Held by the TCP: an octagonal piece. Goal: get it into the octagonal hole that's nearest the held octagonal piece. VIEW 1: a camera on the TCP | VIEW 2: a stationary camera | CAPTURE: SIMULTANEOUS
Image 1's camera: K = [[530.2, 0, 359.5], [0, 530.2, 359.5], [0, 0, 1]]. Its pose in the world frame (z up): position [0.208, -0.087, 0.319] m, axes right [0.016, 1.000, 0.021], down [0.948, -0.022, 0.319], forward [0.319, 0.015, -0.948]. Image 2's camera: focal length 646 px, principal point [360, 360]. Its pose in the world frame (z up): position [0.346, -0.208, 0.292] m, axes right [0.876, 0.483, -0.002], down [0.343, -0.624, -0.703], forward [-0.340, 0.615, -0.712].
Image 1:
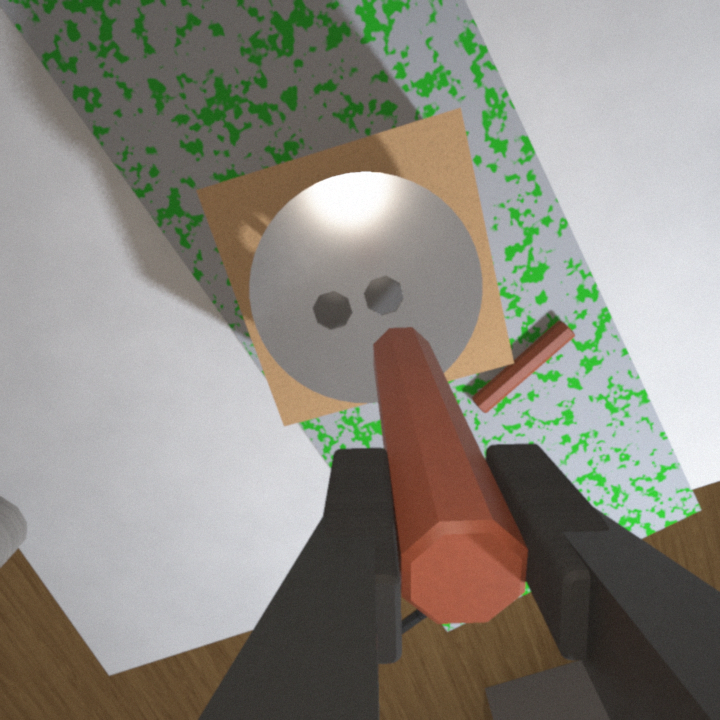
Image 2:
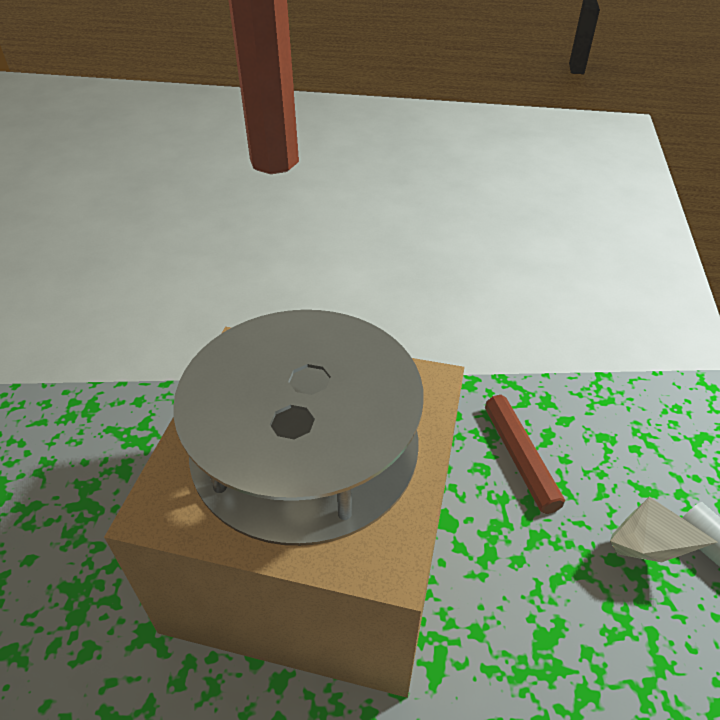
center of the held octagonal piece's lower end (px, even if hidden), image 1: [400, 353]
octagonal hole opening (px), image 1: [383, 295]
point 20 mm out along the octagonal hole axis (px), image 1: [387, 307]
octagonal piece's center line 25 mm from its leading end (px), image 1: [412, 394]
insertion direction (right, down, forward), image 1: [-0.02, -0.32, 0.95]
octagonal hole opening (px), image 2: [309, 379]
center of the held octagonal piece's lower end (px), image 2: [274, 163]
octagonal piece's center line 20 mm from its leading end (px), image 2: [267, 91]
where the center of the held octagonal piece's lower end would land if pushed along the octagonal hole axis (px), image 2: [296, 377]
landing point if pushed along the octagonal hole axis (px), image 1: [379, 284]
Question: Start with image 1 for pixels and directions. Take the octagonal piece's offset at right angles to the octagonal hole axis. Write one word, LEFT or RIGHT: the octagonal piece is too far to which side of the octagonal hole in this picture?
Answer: LEFT
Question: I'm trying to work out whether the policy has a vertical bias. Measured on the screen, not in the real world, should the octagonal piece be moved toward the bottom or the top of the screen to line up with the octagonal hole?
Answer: Bottom
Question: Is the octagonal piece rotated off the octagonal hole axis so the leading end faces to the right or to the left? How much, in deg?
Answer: 0°
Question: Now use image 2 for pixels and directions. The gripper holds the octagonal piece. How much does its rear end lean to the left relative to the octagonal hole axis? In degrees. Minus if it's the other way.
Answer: 0
